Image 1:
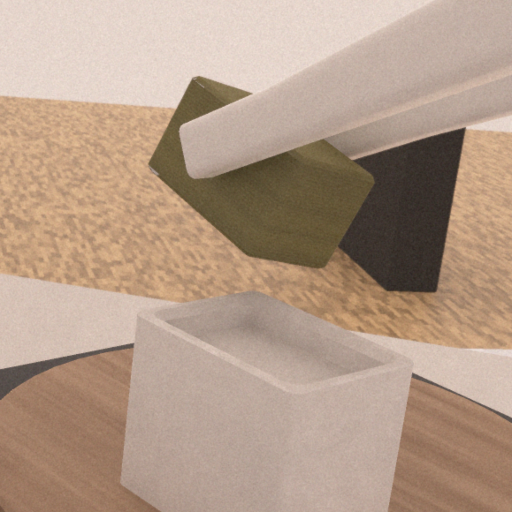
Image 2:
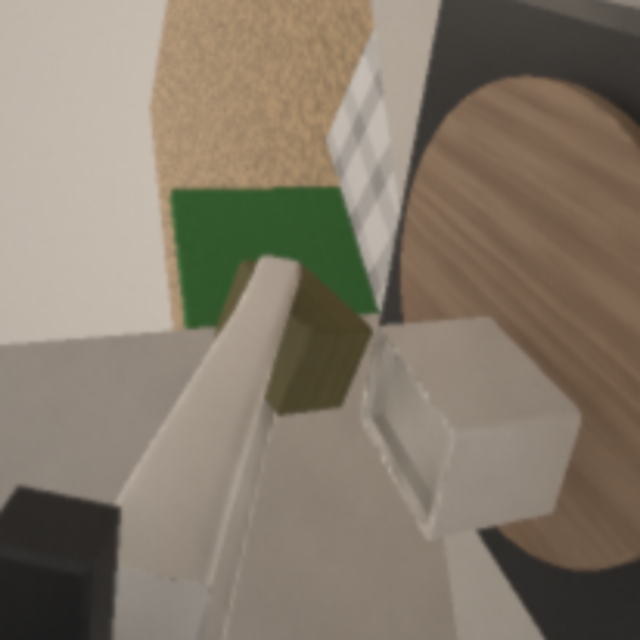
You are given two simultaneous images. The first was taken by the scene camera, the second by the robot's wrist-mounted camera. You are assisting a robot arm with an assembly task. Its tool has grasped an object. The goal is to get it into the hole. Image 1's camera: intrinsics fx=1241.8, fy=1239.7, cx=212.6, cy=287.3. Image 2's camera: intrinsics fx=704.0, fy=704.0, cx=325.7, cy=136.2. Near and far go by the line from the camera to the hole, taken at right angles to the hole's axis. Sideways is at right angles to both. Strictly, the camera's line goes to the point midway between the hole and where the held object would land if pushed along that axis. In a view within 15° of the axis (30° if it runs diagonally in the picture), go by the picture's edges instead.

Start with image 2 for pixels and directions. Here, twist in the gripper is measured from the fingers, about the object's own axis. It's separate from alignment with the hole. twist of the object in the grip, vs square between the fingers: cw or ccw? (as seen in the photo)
cw
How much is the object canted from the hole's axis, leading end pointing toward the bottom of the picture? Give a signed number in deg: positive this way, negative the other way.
1
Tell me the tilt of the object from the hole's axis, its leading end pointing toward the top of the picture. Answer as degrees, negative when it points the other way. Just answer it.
-1
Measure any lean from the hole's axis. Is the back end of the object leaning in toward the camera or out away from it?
toward
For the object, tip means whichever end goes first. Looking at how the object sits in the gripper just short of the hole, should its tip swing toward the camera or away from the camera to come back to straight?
Its tip should swing 21° toward the camera.
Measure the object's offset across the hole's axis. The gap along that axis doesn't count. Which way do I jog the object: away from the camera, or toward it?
toward
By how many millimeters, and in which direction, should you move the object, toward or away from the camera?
12.7 mm toward the camera
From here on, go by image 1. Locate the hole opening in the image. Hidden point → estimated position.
(273,335)
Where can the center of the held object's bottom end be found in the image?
(233,218)
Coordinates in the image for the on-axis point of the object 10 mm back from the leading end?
(256,176)
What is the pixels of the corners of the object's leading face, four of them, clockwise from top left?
(148,169), (222,186), (320,269), (247,256)
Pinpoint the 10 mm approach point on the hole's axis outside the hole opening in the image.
(280,285)
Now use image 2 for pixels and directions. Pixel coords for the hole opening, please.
(400,425)
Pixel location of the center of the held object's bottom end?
(321,331)
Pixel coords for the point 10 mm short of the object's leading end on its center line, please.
(293,332)
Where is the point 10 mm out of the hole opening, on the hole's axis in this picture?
(365,430)
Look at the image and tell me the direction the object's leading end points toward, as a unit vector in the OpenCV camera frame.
[0.74, 0.16, 0.65]
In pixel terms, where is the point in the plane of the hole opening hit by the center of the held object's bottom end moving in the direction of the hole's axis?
(367,327)
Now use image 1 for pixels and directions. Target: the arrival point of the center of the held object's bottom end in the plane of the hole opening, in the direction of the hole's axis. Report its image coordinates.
(225,285)
